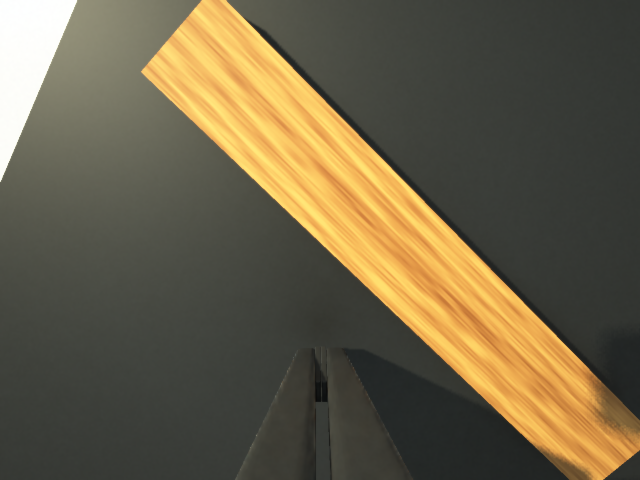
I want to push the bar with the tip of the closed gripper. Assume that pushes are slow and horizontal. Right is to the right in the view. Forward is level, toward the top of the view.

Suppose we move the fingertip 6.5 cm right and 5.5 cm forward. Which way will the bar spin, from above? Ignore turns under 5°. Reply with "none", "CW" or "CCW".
CCW
